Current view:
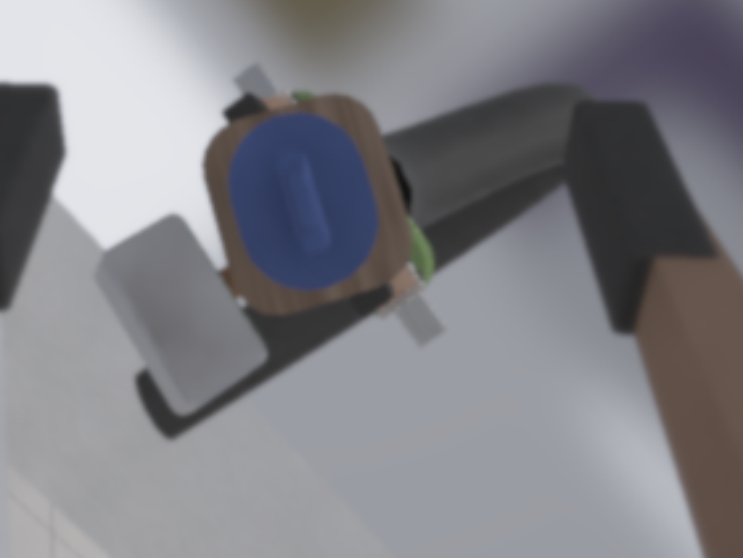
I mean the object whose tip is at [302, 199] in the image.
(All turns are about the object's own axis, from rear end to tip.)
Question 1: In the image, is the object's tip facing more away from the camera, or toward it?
toward
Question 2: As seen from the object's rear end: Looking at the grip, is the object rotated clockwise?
no
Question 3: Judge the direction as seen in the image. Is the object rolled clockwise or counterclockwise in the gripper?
clockwise
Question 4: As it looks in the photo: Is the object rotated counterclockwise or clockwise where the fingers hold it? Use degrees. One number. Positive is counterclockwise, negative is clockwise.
-18.3
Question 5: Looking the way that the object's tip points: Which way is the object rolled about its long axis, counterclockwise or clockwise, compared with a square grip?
counterclockwise
